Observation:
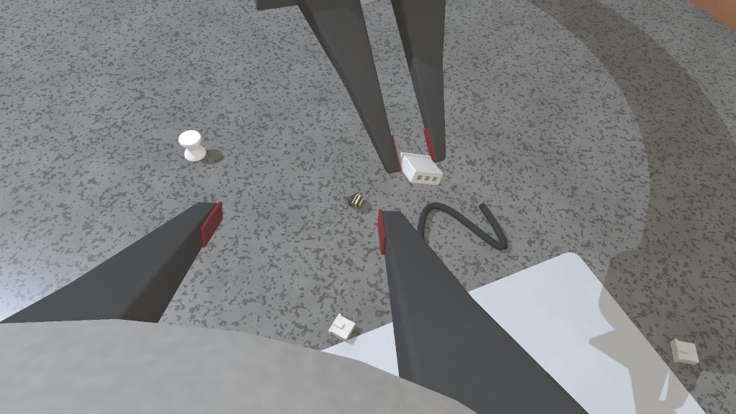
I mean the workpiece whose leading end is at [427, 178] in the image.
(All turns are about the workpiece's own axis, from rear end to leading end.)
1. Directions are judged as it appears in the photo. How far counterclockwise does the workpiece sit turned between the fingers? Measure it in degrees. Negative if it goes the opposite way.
-21
